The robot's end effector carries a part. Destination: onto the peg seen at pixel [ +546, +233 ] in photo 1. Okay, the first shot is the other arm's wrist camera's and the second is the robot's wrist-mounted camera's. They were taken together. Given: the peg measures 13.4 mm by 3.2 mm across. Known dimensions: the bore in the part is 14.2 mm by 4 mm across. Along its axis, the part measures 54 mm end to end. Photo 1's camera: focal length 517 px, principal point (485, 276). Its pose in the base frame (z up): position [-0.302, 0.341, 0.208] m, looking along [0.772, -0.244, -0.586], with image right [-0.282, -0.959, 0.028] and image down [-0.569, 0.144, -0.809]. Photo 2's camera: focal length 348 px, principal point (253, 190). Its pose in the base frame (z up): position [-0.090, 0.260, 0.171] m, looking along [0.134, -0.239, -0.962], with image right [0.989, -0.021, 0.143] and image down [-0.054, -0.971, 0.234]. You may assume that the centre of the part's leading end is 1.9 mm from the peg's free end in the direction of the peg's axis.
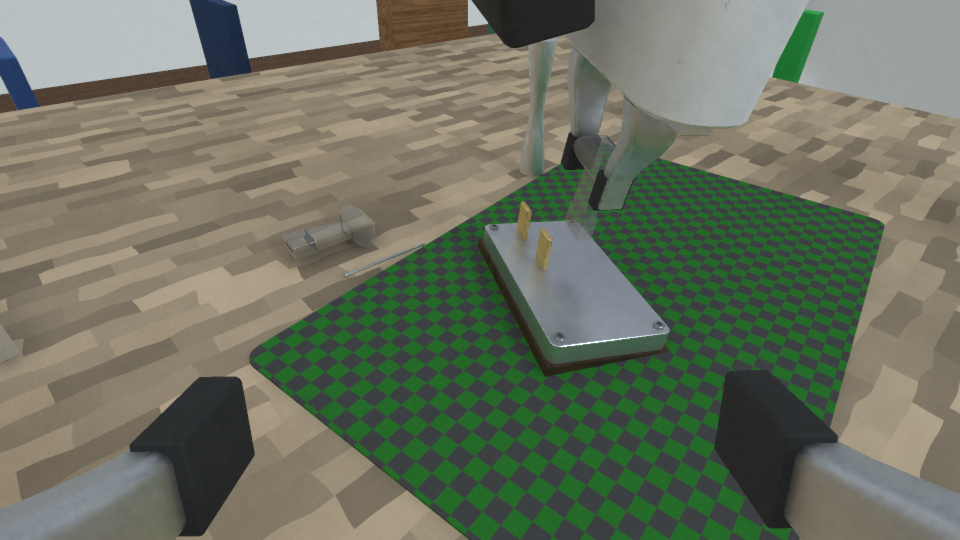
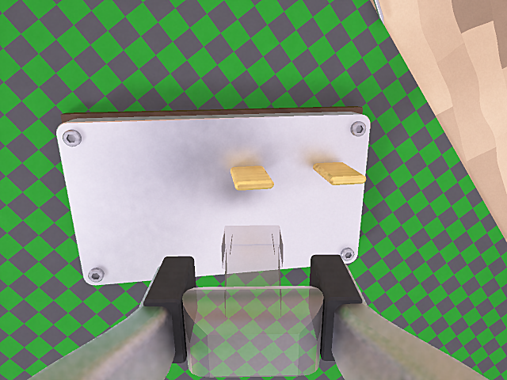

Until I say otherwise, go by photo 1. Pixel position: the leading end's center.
(577, 230)
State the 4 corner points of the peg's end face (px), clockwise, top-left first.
(541, 228), (544, 228), (552, 238), (549, 238)
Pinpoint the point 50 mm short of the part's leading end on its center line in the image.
(603, 151)
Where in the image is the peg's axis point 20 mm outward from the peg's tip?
(553, 201)
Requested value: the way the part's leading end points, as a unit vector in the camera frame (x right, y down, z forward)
[-0.14, 0.73, 0.66]
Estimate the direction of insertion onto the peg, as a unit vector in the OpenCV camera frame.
[-0.11, 0.82, 0.56]
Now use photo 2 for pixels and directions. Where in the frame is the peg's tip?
(255, 186)
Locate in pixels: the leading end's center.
(252, 236)
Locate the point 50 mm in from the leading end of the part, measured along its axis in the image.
(253, 341)
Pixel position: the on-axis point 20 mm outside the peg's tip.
(265, 207)
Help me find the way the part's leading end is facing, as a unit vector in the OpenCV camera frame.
[-0.01, -0.32, 0.95]
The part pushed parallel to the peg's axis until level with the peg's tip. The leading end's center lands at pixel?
(251, 234)
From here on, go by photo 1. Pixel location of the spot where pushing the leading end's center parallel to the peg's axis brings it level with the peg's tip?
(576, 233)
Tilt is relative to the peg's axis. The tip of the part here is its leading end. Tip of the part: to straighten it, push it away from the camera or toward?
Toward
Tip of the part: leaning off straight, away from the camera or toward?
Away
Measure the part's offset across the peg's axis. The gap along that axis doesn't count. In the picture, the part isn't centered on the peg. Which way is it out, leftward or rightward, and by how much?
Rightward, 16.2 mm
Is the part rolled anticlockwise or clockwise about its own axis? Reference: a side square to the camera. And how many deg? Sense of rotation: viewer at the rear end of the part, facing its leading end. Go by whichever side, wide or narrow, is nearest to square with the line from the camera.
anticlockwise, 33.6 degrees
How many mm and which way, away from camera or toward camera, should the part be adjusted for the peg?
7.5 mm toward the camera.
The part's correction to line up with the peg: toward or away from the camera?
Toward
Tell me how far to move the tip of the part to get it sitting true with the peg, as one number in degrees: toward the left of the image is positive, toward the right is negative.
-3.7°
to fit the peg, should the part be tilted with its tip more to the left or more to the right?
right
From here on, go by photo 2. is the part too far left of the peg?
yes
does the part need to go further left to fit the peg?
no
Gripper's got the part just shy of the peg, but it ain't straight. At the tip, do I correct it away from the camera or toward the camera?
Toward
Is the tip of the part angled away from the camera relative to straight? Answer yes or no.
yes
